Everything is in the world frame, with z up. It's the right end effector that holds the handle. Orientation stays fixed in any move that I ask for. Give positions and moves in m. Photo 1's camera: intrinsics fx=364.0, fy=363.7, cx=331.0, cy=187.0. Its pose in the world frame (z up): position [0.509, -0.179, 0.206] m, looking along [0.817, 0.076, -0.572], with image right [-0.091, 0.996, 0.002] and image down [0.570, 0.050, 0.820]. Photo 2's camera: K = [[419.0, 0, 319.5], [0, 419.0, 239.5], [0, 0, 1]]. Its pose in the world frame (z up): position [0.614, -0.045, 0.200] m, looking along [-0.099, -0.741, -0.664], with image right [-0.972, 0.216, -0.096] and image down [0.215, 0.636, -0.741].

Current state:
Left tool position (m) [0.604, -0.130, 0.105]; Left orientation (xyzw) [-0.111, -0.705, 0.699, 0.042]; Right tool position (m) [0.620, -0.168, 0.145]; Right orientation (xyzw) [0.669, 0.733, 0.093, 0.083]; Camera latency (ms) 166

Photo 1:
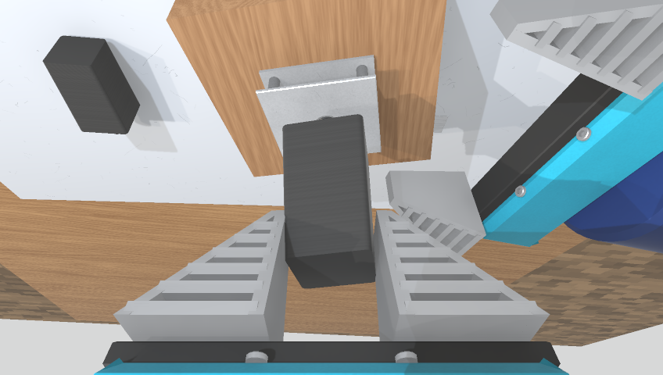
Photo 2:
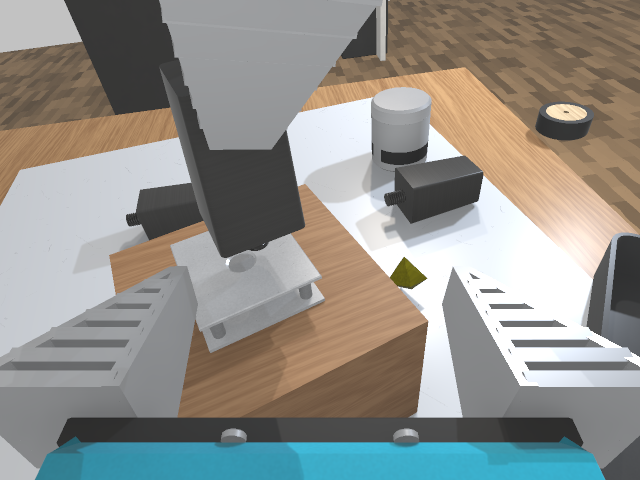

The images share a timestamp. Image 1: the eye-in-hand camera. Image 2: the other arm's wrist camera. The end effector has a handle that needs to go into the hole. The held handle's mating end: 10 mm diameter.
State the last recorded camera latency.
166 ms
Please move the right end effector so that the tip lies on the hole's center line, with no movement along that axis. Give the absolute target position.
[0.628, -0.167, 0.145]
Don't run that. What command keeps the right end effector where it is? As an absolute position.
[0.620, -0.168, 0.145]
